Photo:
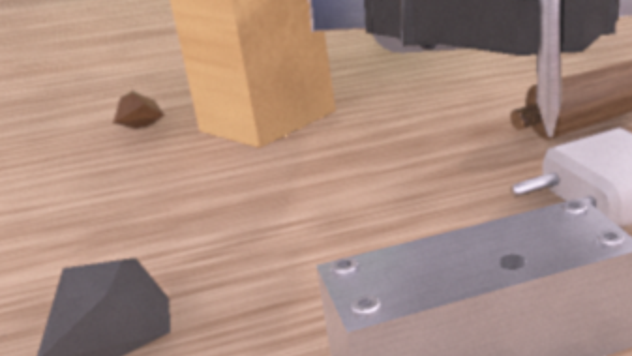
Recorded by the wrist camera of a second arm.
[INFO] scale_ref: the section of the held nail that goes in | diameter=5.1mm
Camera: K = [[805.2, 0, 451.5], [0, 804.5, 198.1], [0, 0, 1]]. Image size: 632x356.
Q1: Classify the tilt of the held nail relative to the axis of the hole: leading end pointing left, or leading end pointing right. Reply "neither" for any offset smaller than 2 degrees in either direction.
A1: neither

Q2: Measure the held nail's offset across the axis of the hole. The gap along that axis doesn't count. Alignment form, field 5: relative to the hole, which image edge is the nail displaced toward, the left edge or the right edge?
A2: Right edge

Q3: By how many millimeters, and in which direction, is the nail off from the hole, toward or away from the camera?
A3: 10 mm away from the camera

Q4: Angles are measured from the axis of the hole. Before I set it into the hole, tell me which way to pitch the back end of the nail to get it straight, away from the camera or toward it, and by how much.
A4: Toward the camera by 7.1°

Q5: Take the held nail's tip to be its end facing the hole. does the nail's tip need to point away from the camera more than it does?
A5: yes

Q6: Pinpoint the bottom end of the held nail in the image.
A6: (550, 136)

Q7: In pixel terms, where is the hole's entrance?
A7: (512, 261)

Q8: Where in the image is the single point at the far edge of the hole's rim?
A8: (512, 254)

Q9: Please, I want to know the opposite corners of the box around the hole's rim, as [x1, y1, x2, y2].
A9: [497, 254, 526, 269]

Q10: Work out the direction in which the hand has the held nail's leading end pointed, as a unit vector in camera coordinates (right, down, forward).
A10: [0.06, 0.93, 0.35]

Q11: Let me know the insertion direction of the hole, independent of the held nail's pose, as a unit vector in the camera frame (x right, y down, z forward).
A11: [0.06, 0.88, 0.47]

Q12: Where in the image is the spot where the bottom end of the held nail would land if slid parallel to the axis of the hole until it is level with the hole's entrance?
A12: (551, 237)

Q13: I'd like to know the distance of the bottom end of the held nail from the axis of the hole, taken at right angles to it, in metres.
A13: 0.014
